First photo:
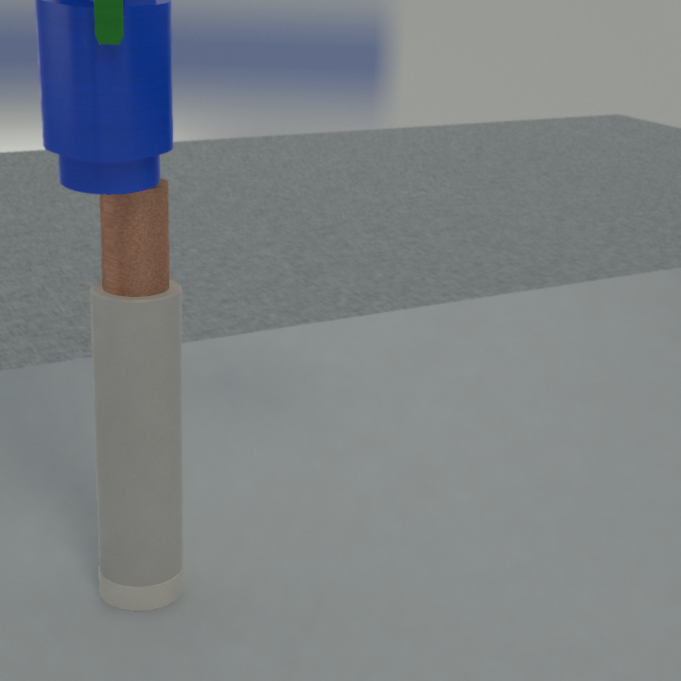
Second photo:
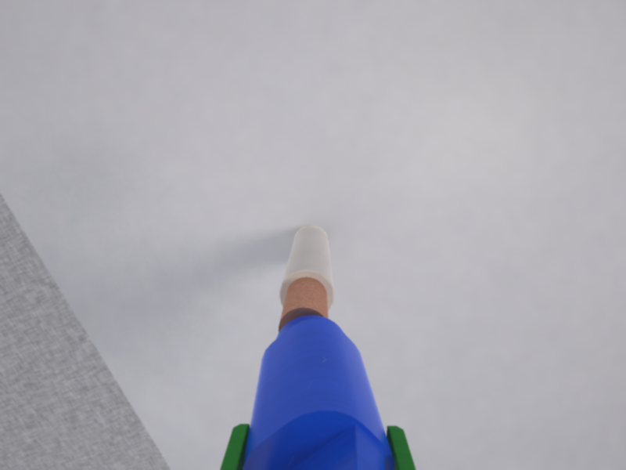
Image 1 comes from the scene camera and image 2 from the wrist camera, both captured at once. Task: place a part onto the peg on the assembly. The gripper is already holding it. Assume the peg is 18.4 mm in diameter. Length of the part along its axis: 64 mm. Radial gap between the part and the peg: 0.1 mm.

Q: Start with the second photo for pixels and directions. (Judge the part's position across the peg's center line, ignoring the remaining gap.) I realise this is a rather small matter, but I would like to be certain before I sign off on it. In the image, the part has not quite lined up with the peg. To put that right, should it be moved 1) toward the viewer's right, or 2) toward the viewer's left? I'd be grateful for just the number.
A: 2
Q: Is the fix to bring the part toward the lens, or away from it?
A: Toward the lens, 6.1 mm.
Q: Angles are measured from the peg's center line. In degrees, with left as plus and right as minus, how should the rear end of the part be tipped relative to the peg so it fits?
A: +4°
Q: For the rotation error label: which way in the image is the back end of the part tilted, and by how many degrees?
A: Right, 4°
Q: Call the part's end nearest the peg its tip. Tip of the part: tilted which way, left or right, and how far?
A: 4° to the left
